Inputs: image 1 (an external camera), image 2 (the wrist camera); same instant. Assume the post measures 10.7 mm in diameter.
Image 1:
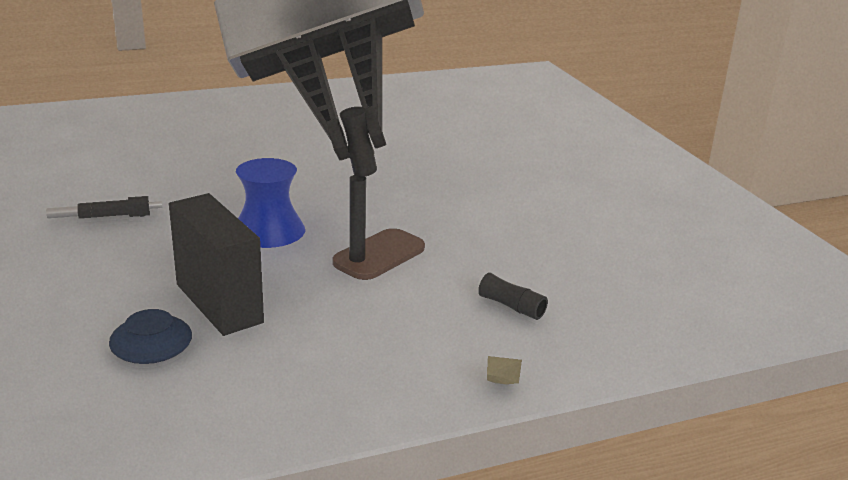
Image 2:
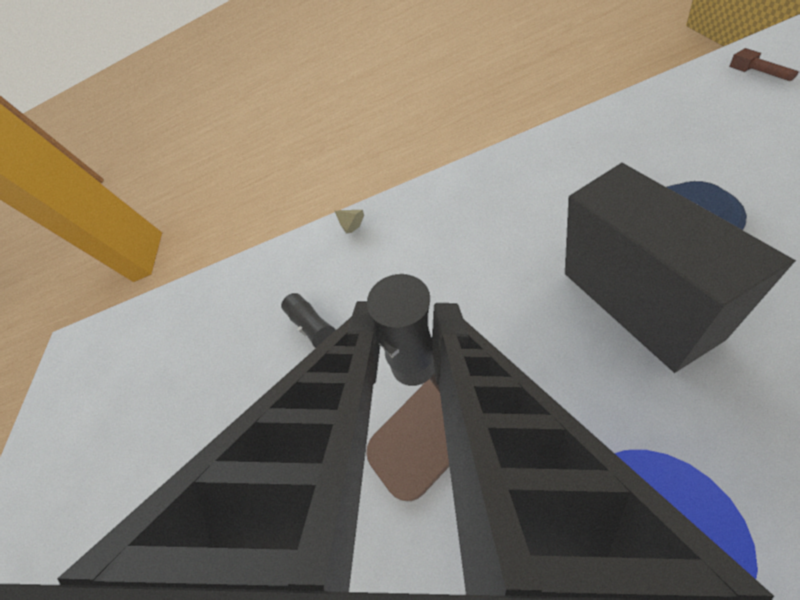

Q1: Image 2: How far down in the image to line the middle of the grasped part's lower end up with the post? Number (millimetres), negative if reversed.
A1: -4.7

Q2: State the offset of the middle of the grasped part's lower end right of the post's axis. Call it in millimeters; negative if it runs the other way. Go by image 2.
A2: -5.2

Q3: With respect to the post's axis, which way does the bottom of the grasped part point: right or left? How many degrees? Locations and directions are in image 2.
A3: 12 deg left

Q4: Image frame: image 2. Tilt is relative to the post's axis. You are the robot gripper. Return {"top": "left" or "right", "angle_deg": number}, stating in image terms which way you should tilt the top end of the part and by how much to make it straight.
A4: {"top": "left", "angle_deg": 12}
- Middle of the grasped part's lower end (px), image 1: (365, 171)
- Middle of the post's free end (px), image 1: (357, 178)
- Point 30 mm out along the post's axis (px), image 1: (358, 133)
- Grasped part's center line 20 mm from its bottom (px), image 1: (359, 143)
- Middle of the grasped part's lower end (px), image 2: (413, 365)
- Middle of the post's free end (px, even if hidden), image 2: (428, 353)
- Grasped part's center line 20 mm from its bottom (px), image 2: (407, 338)
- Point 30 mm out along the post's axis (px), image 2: (402, 312)
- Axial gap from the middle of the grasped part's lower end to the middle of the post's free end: 2.5 mm
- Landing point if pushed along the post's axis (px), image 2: (415, 367)
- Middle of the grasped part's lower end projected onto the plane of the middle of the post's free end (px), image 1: (365, 174)
